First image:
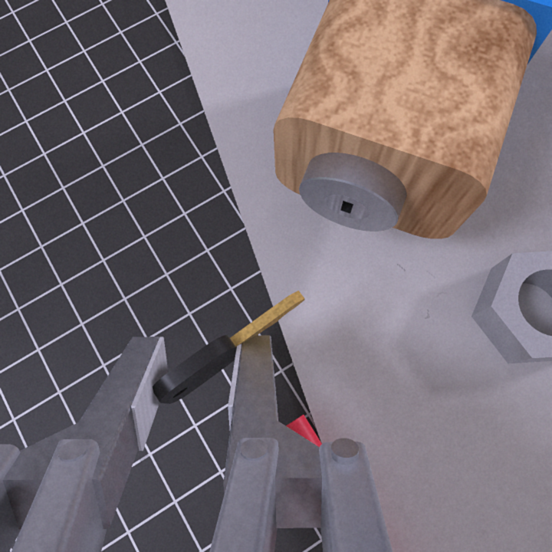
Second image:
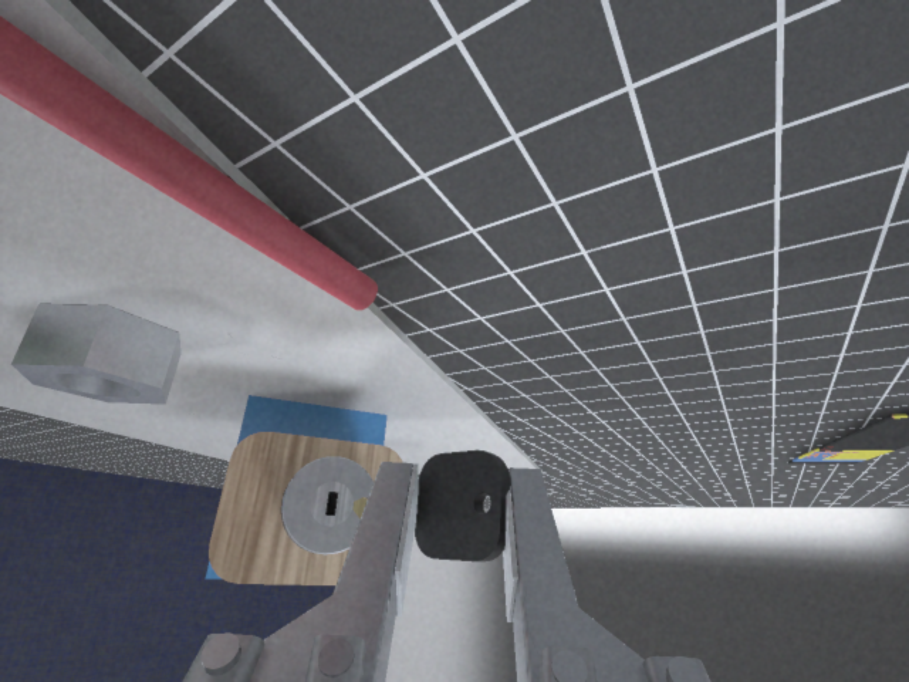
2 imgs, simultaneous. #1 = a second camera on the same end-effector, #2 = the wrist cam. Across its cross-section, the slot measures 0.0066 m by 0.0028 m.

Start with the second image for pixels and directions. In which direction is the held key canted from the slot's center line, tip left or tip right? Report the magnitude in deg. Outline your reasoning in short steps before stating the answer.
Tip at x=357, y=506
30 mm back along its center line: x=458, y=504
If it were straight, that would be at x=387, y=496
The difference has a component of 77.6 px right
At about 4.85 px/mm, that's 77.6 / 4.85 = 16.0 mm
Its rear end leans asin(16.0 / 30) = 32° that way, so its tip points left
=> 32° left
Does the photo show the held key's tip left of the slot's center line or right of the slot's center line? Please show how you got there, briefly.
Tip at x=357, y=506, slot at x=331, y=503
Gap along the axis ≈ 26.9 mm
Pushed straight in, it lands at x=339, y=511
Its miss has a component of 8.7 px right
Scale that way ≈ 3.5 px/mm
Offset = 8.7 / 3.5 = 2.5 mm
=> Right
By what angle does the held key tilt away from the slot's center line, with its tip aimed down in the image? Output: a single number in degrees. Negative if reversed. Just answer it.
-1
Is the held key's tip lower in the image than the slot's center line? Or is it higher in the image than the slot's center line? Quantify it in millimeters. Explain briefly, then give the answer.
Tip at x=357, y=506, slot at x=331, y=503
Gap along the axis ≈ 26.9 mm
Pushed straight in, it lands at x=339, y=511
Its miss has a component of 7.9 px down in the image
Scale that way ≈ 3.65 px/mm
Offset = 7.9 / 3.65 = 2.2 mm
=> 2.2 mm lower
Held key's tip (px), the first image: x=301, y=295
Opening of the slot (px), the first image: x=346, y=207
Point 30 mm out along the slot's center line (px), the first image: x=306, y=312
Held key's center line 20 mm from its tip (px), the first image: x=235, y=343
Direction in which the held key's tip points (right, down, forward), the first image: [0.81, -0.58, 0.14]
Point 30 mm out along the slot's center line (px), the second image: x=350, y=495
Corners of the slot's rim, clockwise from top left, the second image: x=328, y=491, x=338, y=492, x=335, y=515, x=325, y=515
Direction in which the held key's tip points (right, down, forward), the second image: [-0.81, 0.20, 0.55]
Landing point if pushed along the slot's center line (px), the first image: x=338, y=200
